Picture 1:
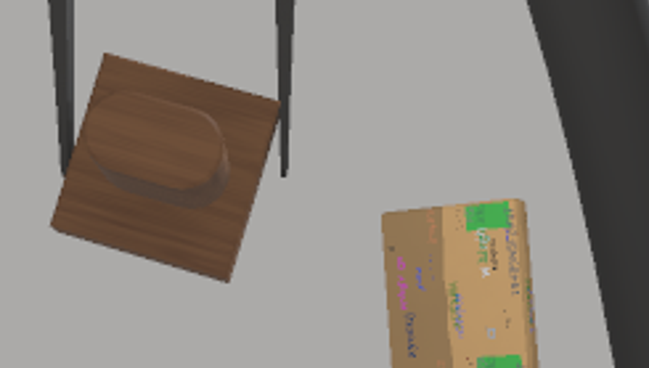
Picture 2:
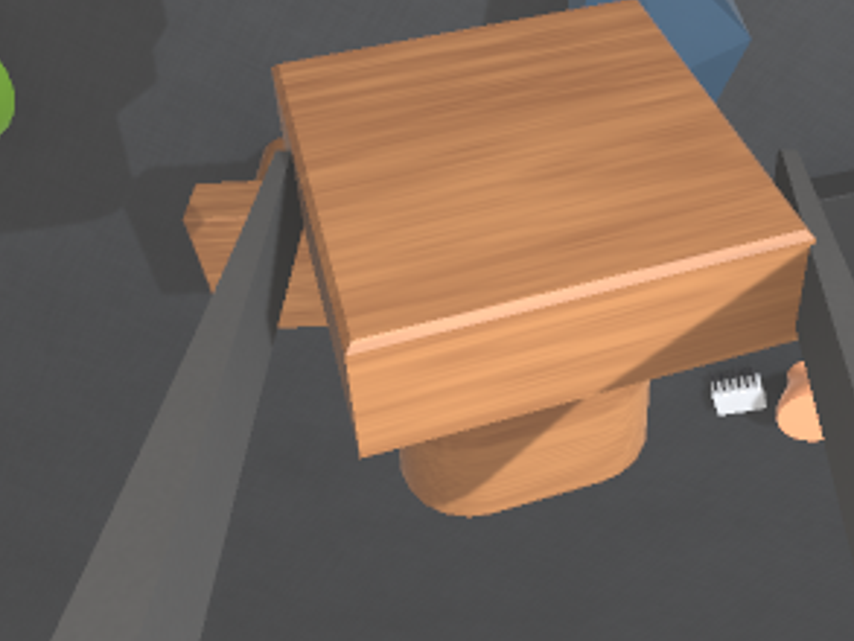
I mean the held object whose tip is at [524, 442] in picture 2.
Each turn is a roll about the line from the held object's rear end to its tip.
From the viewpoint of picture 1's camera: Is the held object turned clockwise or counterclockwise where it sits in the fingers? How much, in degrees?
18 degrees clockwise
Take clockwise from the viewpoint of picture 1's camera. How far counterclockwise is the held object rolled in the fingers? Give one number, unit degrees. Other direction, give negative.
-18
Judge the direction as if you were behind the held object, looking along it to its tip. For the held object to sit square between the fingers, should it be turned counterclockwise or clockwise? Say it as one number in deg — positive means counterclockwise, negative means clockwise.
-18
